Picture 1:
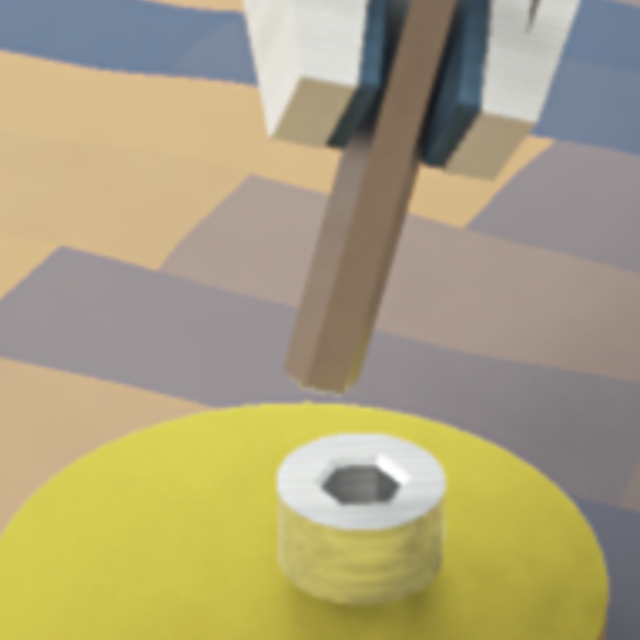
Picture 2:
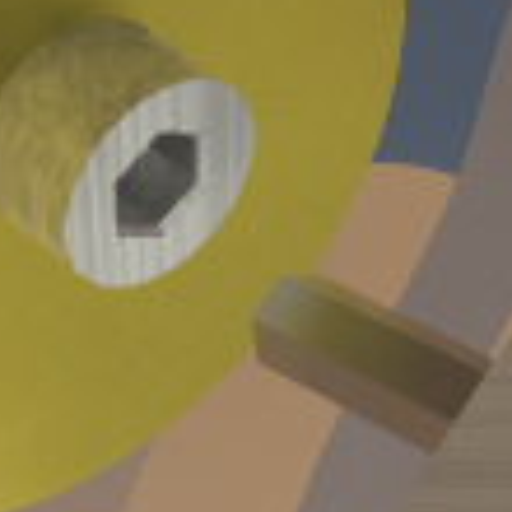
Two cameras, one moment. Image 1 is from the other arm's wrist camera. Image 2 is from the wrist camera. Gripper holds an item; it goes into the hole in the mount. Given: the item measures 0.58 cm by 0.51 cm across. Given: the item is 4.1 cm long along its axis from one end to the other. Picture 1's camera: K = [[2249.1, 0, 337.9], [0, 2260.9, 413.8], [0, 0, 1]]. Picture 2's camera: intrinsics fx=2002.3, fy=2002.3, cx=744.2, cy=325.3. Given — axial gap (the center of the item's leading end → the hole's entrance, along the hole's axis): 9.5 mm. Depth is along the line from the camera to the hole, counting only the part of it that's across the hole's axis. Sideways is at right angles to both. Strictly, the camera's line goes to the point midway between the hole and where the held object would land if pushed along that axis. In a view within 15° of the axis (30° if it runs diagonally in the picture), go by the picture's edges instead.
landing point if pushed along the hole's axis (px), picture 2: (166, 227)
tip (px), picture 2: (286, 316)
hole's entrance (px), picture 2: (163, 185)
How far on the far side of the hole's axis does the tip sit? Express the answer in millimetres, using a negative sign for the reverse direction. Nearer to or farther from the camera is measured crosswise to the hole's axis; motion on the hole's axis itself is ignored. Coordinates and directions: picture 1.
0
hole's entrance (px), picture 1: (361, 480)
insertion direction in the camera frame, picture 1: [0.00, 0.84, 0.54]
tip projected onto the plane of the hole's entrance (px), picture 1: (320, 483)
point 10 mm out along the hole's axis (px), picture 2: (291, 278)
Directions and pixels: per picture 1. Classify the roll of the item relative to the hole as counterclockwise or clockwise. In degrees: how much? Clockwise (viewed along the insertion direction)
1 deg clockwise
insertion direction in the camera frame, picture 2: [-0.78, -0.52, 0.35]
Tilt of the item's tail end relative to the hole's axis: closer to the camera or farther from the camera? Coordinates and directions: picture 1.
farther
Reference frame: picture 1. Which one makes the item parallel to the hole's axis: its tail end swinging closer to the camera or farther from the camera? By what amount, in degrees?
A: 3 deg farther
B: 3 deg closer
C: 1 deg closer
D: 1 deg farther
B
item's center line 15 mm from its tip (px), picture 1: (369, 199)
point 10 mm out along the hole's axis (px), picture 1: (362, 369)
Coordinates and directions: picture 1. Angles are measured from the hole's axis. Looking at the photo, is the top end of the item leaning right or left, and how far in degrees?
Right, 14°
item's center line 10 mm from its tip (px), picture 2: (415, 382)
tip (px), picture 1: (319, 378)
